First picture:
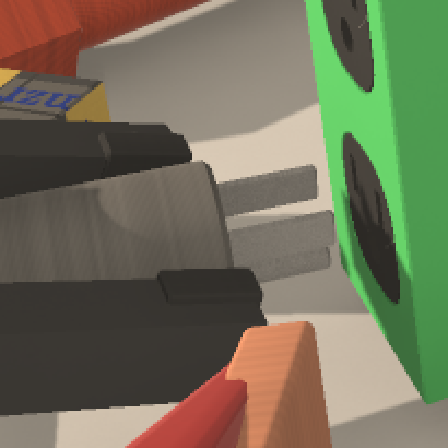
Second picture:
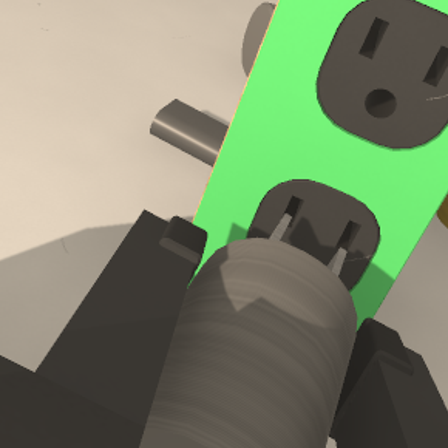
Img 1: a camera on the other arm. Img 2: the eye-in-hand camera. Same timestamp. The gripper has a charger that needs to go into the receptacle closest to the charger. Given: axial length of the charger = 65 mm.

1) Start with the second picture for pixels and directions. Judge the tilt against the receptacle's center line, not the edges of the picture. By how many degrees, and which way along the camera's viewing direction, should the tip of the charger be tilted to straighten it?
3° toward the camera

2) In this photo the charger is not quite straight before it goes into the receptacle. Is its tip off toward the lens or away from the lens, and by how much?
Away from the lens, 3°

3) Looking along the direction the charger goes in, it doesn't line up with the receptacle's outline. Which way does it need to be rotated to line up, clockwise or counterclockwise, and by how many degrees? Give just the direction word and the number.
counterclockwise 7

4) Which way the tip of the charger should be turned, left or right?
It should be turned to the left.

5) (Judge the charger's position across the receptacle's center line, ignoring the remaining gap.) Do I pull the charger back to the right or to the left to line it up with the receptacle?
right

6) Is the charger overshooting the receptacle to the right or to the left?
left
